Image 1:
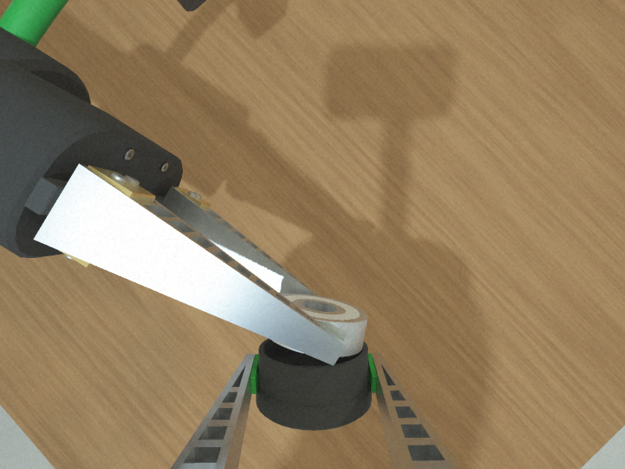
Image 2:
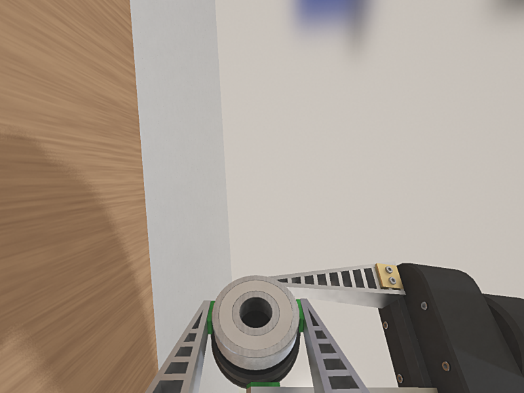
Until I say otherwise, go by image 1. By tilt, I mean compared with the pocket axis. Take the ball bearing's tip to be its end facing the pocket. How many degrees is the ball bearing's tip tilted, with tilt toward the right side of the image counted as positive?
-10°
